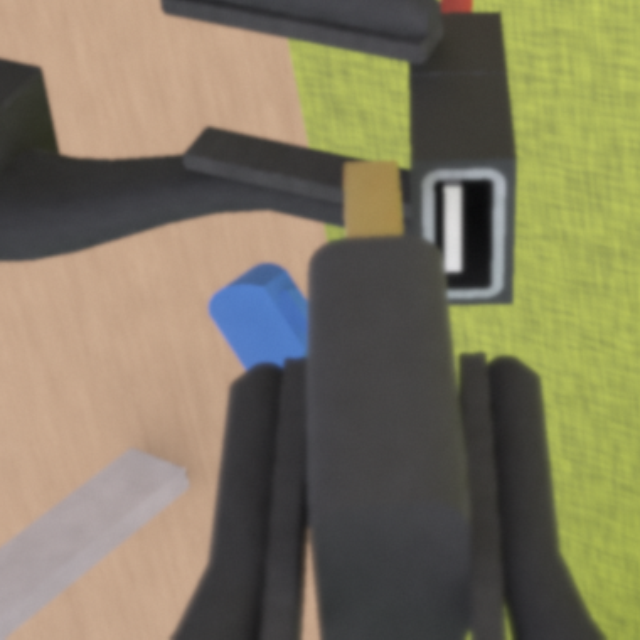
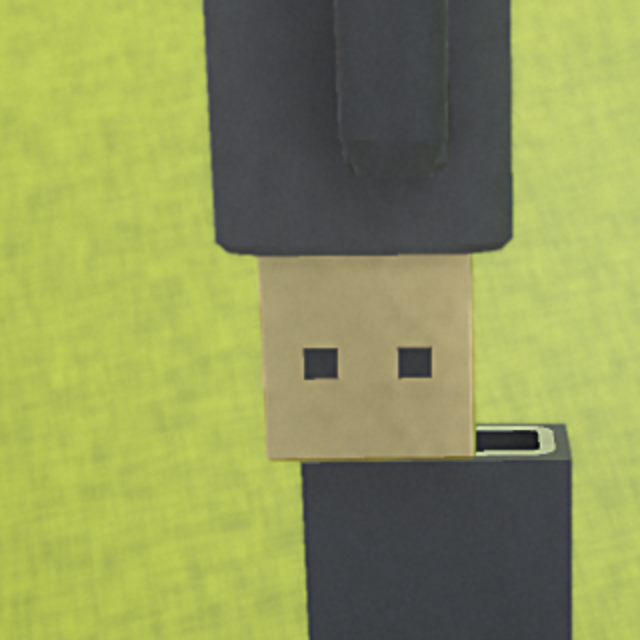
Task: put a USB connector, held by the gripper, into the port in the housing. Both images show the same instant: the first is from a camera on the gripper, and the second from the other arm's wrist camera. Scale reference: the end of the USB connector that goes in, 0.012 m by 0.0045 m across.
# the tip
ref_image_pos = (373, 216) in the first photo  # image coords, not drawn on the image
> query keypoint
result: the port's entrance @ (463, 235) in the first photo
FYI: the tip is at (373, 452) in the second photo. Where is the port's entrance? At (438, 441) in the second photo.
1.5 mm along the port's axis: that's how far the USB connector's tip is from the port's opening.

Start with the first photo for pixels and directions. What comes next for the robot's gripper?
Swing the USB connector's tail end 3° to the left, pivoting on its tip. Move the USB connector 8 mm to the right and 4 mm further from the camera. Then guide it straight in.
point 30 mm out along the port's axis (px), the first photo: (479, 506)
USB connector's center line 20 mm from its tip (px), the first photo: (382, 385)
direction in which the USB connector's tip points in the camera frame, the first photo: [-0.10, -0.61, 0.79]
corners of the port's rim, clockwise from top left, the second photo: (340, 432), (537, 430), (540, 451), (334, 453)
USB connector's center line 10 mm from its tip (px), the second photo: (368, 281)
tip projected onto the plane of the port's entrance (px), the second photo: (373, 476)
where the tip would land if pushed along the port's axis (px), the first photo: (373, 205)
